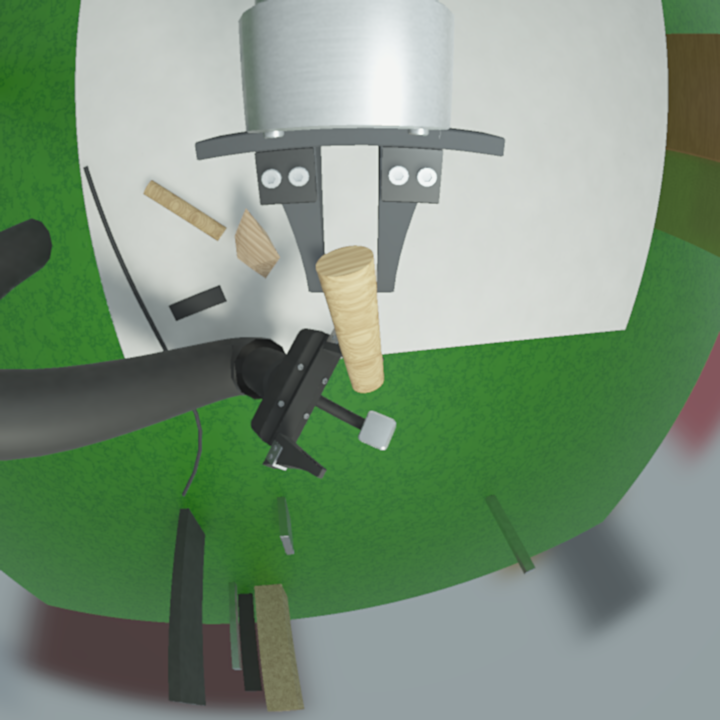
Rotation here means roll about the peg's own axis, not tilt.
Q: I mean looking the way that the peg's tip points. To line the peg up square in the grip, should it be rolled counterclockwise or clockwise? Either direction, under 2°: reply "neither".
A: clockwise

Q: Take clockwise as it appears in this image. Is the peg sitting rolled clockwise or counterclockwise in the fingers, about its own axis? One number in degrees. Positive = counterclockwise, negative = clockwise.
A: 18
